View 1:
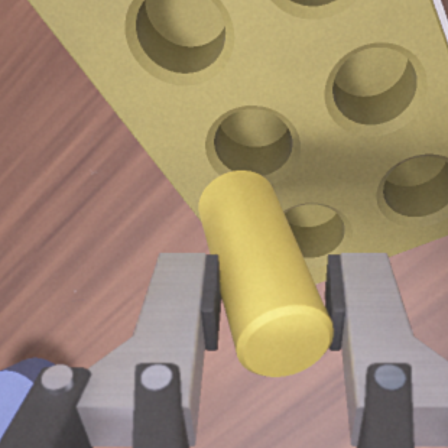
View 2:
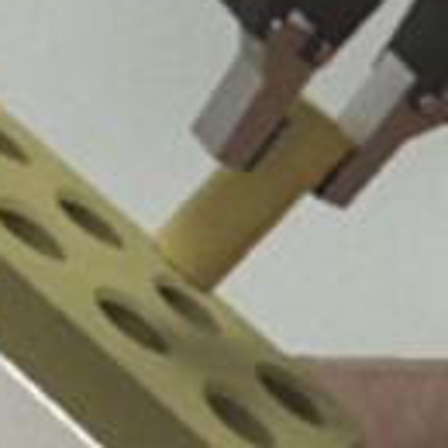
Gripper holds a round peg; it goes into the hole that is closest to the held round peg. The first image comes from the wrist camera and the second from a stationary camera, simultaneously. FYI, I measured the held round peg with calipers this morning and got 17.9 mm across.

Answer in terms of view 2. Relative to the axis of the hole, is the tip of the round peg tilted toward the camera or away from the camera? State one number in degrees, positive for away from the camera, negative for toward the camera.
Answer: -11.9

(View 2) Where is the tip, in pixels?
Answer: (177, 268)

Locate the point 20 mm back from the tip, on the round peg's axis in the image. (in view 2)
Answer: (241, 201)

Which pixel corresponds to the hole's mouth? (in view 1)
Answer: (253, 148)

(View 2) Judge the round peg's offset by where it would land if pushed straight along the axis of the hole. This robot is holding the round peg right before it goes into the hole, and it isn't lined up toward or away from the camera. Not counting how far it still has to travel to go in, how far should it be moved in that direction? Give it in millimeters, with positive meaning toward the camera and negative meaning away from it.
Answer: -5 mm

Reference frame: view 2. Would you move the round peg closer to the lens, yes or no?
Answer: No

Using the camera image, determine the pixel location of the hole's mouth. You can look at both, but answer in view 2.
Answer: (137, 321)

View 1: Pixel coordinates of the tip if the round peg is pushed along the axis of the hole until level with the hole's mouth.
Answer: (239, 160)

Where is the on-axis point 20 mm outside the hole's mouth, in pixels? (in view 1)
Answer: (251, 197)

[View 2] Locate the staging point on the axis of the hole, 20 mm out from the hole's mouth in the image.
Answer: (189, 251)

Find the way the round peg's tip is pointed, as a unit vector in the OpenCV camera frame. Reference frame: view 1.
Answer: [-0.24, -0.63, 0.74]

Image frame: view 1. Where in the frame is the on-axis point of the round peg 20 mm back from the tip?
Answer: (255, 255)

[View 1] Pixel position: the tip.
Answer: (236, 201)

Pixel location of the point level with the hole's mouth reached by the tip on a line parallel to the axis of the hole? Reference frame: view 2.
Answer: (133, 328)

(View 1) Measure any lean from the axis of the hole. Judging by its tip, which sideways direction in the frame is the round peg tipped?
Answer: Left

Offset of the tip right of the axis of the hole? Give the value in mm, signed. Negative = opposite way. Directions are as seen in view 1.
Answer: -3
